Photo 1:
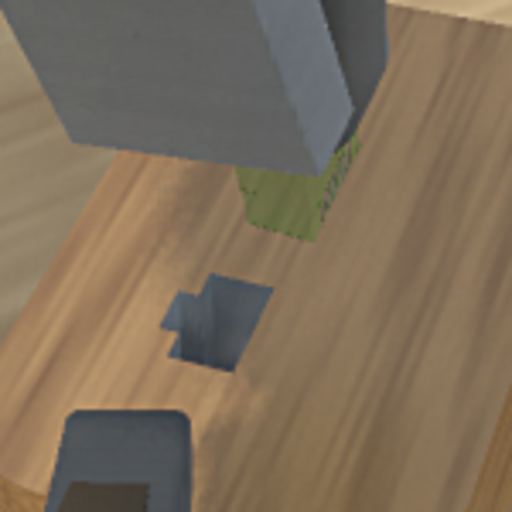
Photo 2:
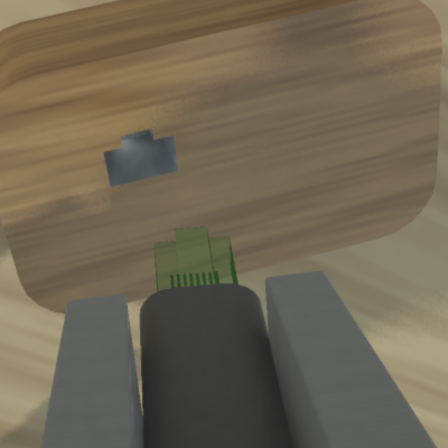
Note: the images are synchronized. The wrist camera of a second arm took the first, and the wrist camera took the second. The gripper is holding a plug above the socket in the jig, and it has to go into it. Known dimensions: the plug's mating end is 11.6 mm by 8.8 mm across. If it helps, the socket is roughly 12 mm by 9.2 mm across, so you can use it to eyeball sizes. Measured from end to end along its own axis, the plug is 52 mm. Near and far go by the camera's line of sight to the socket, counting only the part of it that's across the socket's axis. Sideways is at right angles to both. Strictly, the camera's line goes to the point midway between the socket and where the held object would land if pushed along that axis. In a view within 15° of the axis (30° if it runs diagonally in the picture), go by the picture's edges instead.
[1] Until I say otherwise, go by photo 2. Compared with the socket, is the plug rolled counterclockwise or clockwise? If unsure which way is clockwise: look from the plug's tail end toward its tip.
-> clockwise
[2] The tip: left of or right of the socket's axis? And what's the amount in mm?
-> right, 1 mm
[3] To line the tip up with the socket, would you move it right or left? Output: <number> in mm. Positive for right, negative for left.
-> -1
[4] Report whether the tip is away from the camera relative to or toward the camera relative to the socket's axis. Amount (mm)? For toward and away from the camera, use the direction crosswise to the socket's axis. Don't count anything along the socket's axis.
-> away, 9 mm
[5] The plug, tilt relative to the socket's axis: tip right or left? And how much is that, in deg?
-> right, 11°
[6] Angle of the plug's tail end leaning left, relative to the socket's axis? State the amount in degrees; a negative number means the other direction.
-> 11
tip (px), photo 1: (304,186)
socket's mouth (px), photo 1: (221,321)
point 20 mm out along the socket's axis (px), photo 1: (210,173)
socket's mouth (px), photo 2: (141,161)
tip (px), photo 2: (192,255)
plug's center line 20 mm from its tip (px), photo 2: (204,347)
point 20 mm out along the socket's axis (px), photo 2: (169,226)
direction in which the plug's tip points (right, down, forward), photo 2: [-0.01, -0.55, 0.84]
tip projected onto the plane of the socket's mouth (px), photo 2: (166,196)
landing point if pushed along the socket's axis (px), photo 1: (308,317)
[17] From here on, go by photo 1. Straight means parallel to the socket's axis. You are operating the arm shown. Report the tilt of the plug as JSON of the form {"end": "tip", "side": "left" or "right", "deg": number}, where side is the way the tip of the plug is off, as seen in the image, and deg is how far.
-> {"end": "tip", "side": "right", "deg": 3}
